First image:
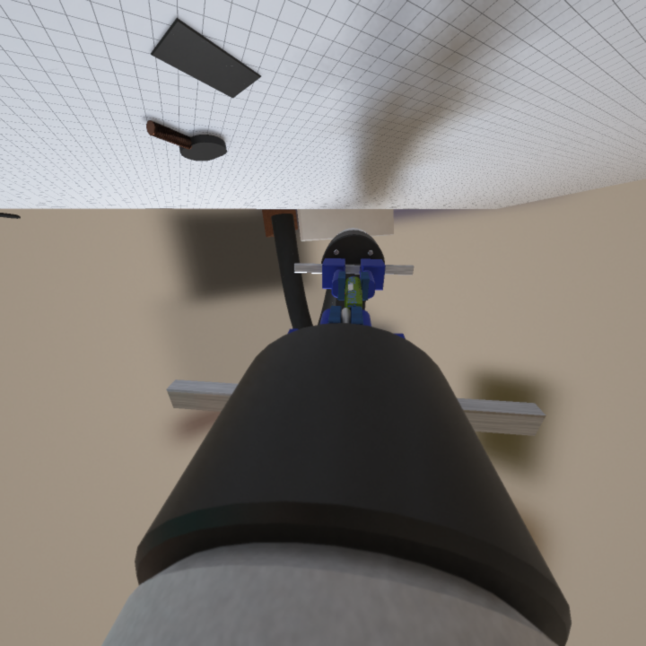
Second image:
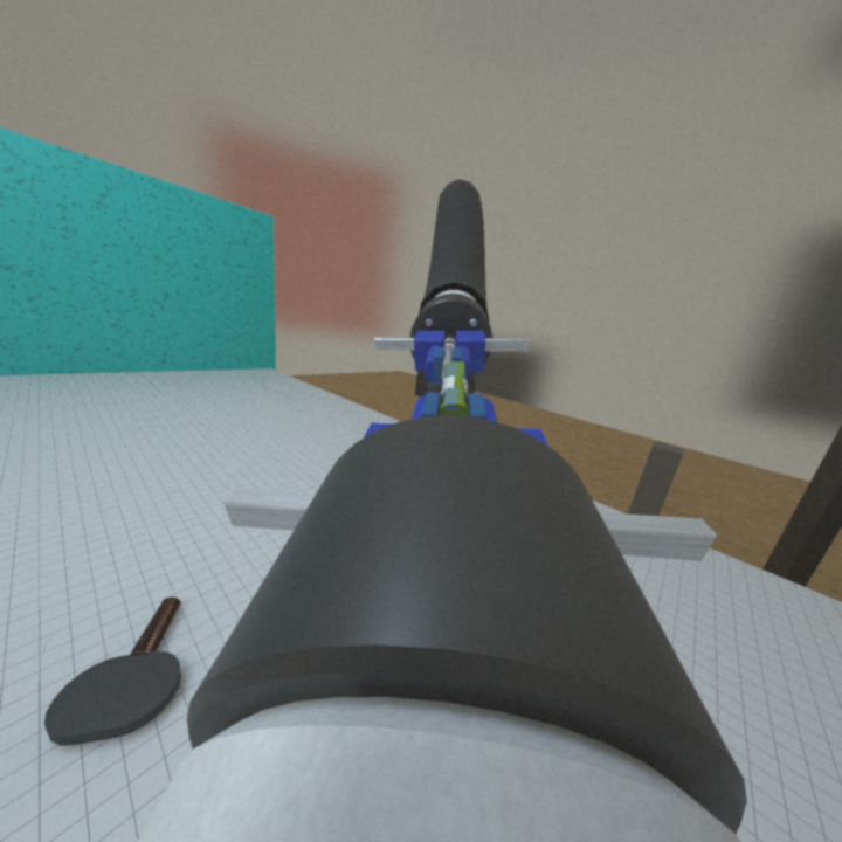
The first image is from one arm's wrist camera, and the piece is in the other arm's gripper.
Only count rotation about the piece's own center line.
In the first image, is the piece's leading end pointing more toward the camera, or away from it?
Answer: toward
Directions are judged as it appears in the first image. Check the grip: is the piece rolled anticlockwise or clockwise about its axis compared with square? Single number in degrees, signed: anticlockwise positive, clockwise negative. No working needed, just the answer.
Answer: 0
